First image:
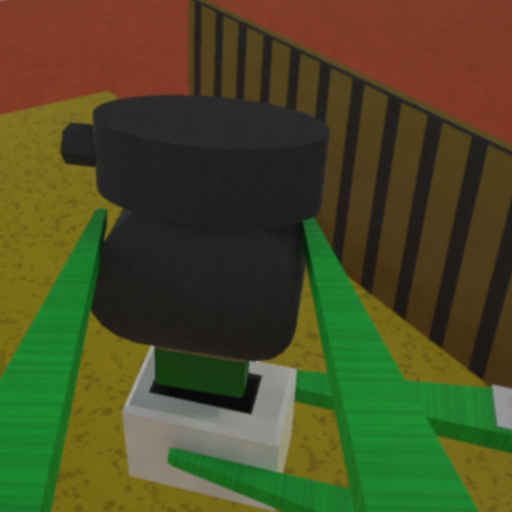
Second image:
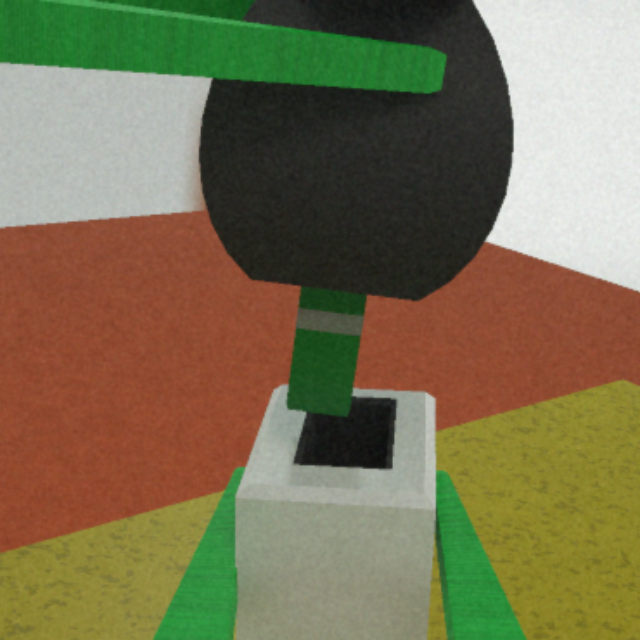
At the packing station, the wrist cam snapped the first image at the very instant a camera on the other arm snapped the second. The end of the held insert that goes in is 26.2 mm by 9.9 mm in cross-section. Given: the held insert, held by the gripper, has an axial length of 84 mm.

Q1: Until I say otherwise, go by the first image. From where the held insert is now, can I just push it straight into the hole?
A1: Not yet. Tilt the held insert's tail end 6° nearer to the camera, pivoting on its tip. Roll it 4° clockwise, as seen from its tail end. Shift the held insert 5 mm further from the camera. Then push it straight in.

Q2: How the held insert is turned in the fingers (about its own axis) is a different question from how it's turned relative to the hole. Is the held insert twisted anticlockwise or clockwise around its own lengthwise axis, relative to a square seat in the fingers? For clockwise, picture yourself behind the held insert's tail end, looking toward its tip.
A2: Clockwise
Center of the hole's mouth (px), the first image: (205,383)
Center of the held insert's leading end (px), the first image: (202,379)
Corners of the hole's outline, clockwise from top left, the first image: (166,358), (258,377), (249,411), (152,390)
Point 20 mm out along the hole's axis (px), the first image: (205,337)
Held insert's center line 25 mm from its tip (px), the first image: (203,312)
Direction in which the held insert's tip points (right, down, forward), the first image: [0.00, 0.87, 0.50]
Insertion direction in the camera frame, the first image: [0.04, 0.81, 0.58]
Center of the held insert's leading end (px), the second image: (318,385)
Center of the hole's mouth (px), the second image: (348,429)
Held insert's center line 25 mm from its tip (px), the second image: (339,237)
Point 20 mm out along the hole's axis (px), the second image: (352,314)
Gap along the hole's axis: 8 mm
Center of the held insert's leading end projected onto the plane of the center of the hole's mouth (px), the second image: (317,428)
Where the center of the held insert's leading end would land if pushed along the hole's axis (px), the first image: (202,396)

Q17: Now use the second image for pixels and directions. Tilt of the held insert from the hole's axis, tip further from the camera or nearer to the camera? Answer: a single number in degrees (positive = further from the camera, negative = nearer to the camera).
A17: 1

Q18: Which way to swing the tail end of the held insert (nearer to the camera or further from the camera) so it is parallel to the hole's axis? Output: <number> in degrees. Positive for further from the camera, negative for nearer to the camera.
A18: 1

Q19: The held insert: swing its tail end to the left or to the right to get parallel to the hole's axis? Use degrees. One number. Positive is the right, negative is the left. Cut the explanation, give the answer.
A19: -6

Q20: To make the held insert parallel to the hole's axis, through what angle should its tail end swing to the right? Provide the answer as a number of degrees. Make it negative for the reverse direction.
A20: -6
